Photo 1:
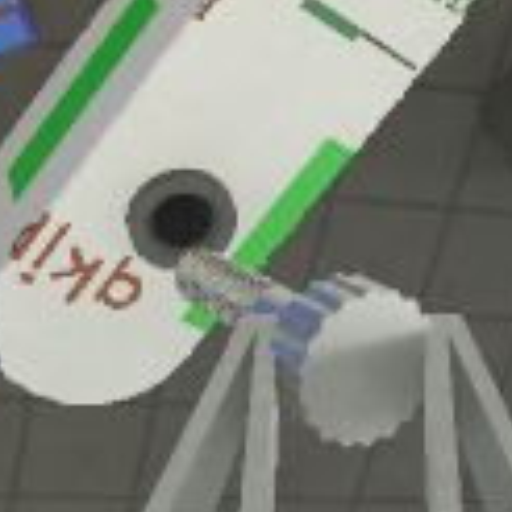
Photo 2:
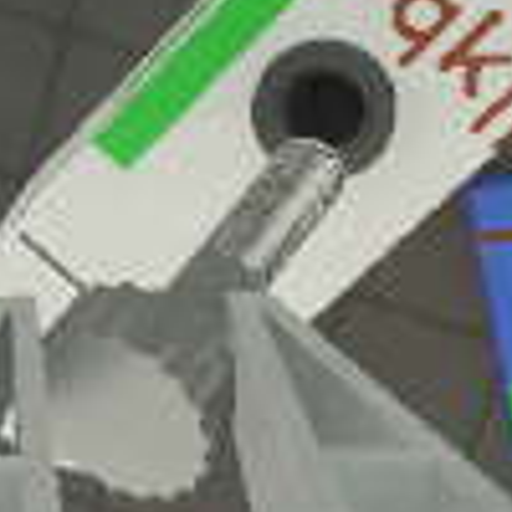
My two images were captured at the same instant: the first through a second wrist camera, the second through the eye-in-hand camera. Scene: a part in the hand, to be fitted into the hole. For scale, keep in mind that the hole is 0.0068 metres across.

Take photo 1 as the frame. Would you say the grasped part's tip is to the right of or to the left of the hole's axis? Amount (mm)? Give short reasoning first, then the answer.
Tip at [198, 275], hole at [183, 225]
Gap along the axis ≈ 10.5 mm
Pushed straight in, it lands at [178, 221]
Its miss has a component of 3.5 px to the left
Scale that way ≈ 9.41 px/mm
Offset = 3.5 / 9.41 = 0.4 mm
=> Left, 0.4 mm
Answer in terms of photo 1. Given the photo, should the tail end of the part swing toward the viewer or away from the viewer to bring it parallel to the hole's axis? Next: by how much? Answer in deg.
Away, 10°
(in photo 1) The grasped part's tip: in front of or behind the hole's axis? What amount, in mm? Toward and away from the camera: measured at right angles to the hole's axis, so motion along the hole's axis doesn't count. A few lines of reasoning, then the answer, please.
Photo 1: tip at [198, 275], hole at [183, 225]
Photo 2: tip at [312, 168], hole at [322, 115]
Let g be the gap along the axis, d the offset away from photo 1's camera, and s the offset to the right in photo 1
s ≈ -0.4 mm
In photo 1 it looks 5.2 mm out along the axis: 0.55 g + 0.83 d = 5.2
In photo 2 it looks 4.1 mm out along the axis: 0.35 g - 0.82 d + 0.45 s = 4.1
Solving: g = 10.5 mm, d = -0.7 mm
=> In front, 0.7 mm
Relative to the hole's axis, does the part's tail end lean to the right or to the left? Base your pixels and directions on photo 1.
Right
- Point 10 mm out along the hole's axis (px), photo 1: [203, 276]
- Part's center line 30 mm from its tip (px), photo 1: [360, 364]
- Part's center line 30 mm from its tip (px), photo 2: [124, 402]
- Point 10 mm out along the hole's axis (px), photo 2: [307, 158]
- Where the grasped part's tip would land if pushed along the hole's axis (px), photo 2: [328, 122]
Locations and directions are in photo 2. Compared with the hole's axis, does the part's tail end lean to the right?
No
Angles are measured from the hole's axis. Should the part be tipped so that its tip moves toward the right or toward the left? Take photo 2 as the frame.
Its tip should move toward the left.
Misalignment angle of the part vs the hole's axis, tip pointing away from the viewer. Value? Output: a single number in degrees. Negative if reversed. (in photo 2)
-18
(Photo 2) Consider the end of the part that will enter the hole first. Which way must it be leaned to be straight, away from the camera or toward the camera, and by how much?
Away from the camera, 18°
